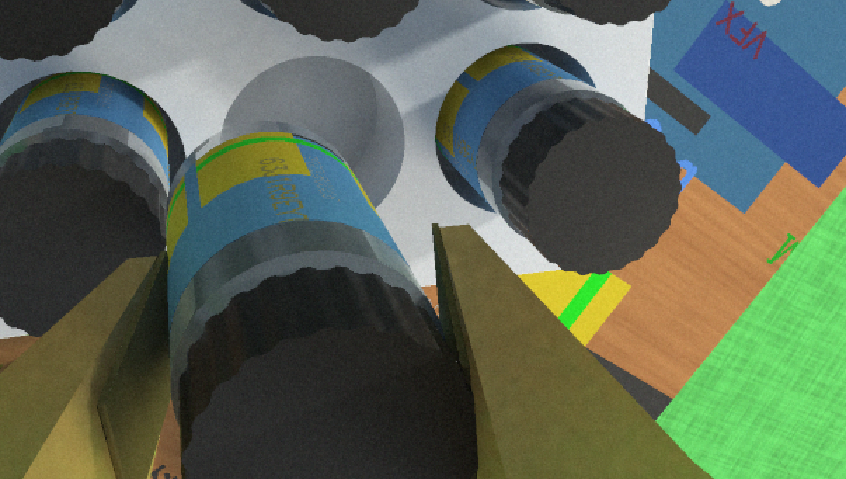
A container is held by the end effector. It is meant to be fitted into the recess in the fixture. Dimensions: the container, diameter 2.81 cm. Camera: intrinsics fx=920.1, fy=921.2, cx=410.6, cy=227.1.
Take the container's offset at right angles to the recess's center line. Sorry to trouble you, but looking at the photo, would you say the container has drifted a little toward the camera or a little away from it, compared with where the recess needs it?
toward
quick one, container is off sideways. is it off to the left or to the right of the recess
to the left
